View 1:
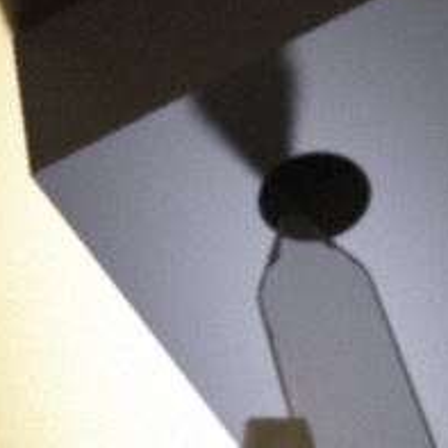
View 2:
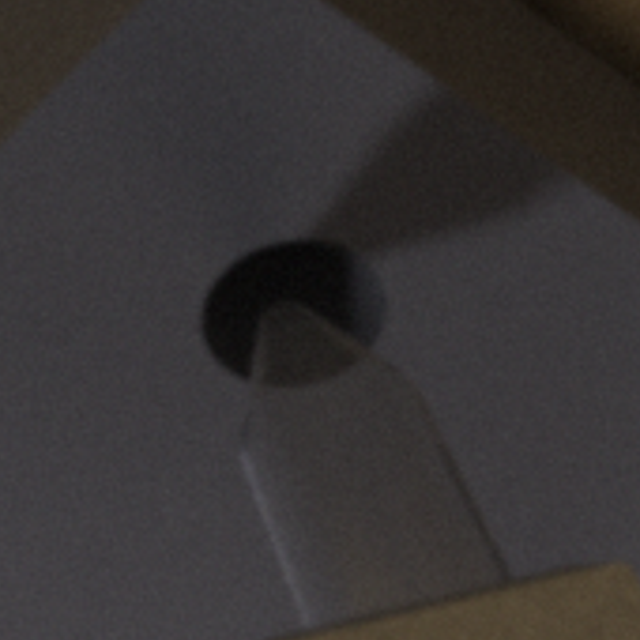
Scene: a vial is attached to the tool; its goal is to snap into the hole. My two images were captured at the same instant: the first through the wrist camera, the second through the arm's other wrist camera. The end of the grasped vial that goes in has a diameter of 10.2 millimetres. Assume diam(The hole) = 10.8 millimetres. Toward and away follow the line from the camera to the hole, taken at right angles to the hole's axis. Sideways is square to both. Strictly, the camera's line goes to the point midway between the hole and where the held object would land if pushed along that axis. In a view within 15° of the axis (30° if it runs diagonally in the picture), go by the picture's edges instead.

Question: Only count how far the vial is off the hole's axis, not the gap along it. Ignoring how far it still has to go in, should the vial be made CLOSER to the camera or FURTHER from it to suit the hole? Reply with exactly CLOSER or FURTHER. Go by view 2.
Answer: FURTHER

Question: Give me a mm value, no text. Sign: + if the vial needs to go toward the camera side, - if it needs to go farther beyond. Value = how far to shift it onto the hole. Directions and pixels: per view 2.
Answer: -2.7

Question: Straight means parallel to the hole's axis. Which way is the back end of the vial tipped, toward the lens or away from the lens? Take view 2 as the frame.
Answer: Toward the lens

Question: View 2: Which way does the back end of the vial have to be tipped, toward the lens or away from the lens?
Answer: Away from the lens

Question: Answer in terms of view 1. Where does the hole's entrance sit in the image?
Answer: (314, 197)

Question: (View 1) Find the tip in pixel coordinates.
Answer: (292, 224)

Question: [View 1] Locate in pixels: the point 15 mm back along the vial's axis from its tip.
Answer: (332, 345)

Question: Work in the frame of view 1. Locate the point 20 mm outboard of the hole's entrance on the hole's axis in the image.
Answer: (378, 367)

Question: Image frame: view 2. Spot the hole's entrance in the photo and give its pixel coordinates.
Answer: (294, 314)

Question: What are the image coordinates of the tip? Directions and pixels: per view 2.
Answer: (282, 318)

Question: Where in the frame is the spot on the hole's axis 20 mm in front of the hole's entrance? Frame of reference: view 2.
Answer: (398, 600)

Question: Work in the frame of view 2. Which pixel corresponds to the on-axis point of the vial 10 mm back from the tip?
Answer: (340, 447)

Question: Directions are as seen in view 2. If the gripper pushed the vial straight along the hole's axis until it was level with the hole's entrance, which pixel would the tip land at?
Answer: (270, 283)

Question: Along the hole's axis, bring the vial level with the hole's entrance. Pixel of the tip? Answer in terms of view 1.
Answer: (285, 203)
